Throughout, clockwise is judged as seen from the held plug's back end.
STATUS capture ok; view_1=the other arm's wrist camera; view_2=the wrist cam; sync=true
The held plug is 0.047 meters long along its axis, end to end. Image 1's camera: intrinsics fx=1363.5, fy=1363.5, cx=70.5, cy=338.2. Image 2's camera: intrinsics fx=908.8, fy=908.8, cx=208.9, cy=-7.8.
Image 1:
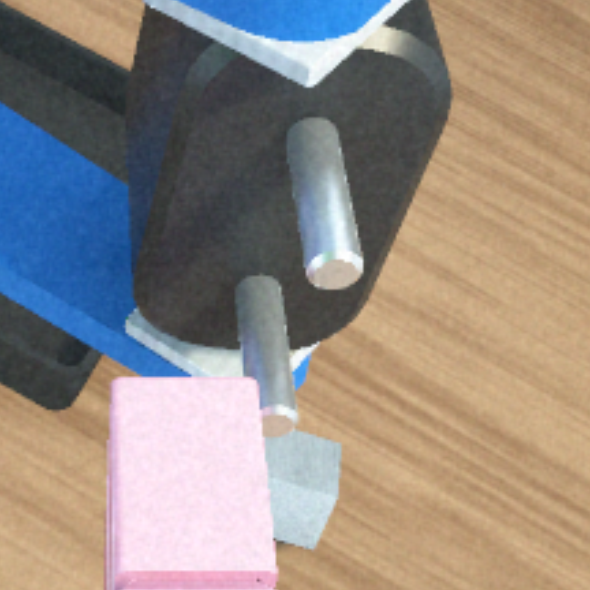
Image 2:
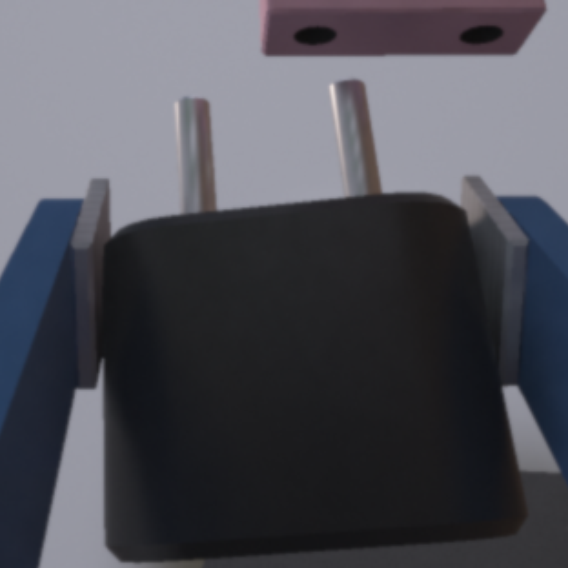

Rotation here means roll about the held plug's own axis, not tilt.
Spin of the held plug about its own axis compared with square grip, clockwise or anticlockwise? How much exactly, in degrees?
anticlockwise, 8°
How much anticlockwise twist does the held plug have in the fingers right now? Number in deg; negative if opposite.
8
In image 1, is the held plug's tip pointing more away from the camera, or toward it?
toward
